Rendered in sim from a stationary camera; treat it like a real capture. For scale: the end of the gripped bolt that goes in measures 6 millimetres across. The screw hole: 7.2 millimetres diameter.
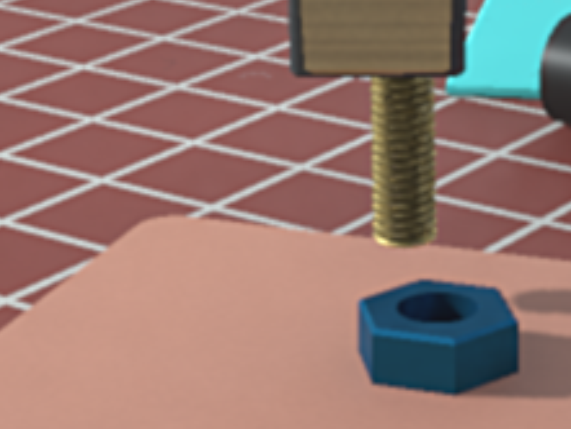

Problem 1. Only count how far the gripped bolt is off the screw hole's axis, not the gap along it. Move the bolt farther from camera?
No

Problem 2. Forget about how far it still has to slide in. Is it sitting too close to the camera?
No

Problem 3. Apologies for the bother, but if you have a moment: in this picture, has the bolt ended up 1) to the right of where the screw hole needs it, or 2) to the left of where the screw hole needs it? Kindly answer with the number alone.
2
